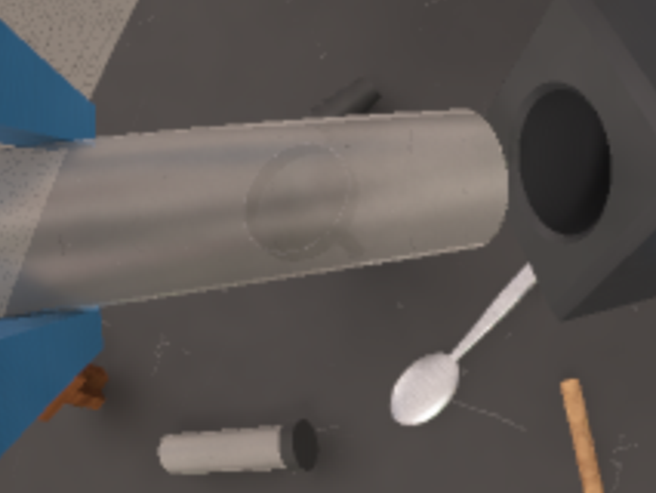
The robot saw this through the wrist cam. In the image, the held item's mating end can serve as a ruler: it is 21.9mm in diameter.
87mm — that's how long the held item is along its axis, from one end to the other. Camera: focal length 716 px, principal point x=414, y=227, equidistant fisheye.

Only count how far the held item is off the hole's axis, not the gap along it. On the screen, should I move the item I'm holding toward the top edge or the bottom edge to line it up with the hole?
top
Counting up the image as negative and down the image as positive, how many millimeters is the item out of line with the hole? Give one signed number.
+1 mm
